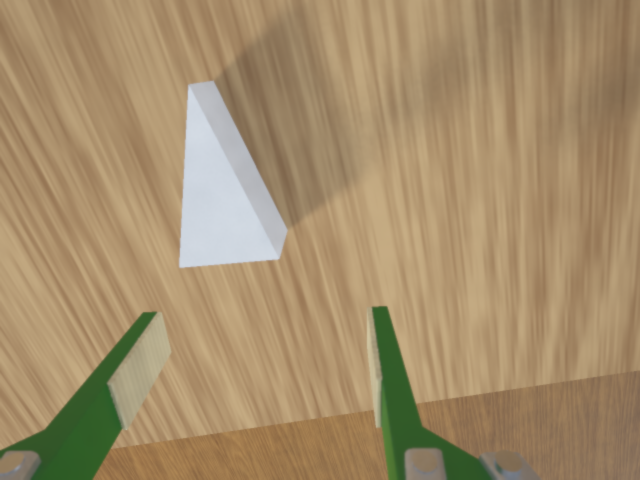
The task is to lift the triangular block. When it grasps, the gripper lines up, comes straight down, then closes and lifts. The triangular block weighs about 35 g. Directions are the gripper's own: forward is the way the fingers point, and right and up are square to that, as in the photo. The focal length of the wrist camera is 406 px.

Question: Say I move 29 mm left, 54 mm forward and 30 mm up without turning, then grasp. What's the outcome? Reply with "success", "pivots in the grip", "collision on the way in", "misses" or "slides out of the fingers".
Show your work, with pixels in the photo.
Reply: Open fingertips: (135, 199) and (288, 193)
Their height above the table: 7 mm
Way in: clear.
The fingers overlap it by 22 mm from their tips.
Width at the pads: 31 mm
Once gripped, the pads press on it about 15° from head-on.
Weight: about 35 g
Center of mass: (226, 198), 1 mm horizontally from the middle of where it's gripped
The pads can hold that.
Answer: success

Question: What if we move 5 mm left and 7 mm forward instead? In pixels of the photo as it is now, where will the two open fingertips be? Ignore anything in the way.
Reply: (161, 320) and (351, 315)

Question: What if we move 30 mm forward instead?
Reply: (194, 286) and (360, 282)

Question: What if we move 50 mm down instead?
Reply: (193, 439) and (367, 438)

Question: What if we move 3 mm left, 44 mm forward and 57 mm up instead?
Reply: (172, 135) and (348, 126)
